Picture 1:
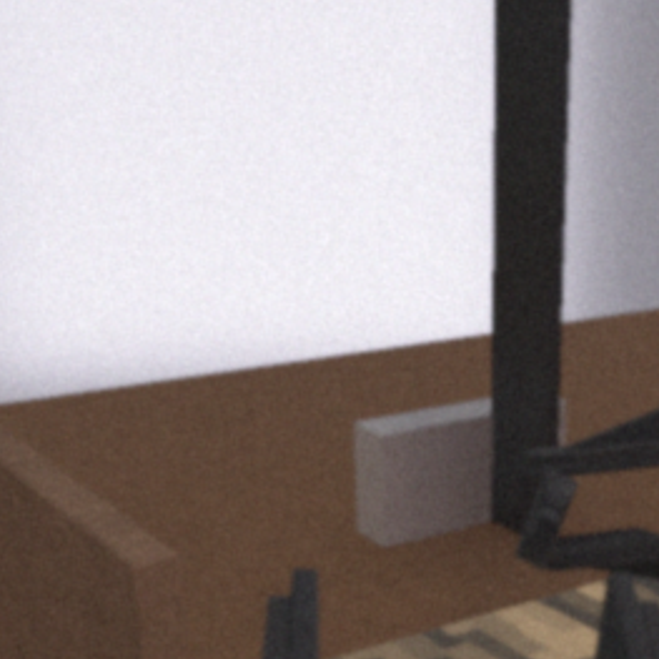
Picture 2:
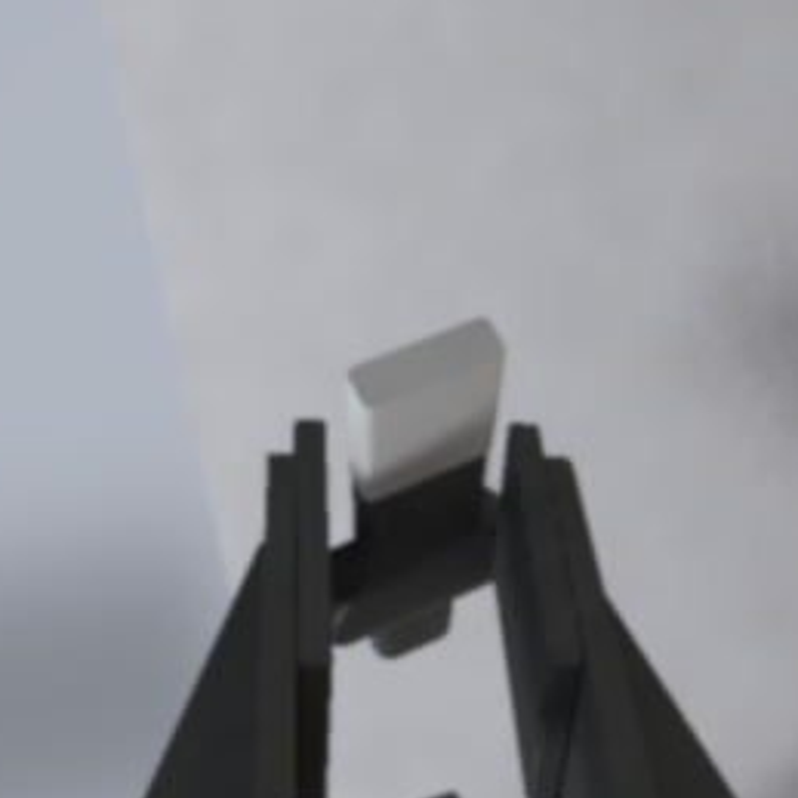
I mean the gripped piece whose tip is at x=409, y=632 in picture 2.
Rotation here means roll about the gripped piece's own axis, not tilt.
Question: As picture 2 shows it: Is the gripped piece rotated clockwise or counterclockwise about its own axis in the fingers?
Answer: counterclockwise
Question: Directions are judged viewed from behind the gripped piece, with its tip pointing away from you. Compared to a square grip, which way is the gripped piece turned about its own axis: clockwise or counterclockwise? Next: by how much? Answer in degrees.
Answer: counterclockwise, 24.2°
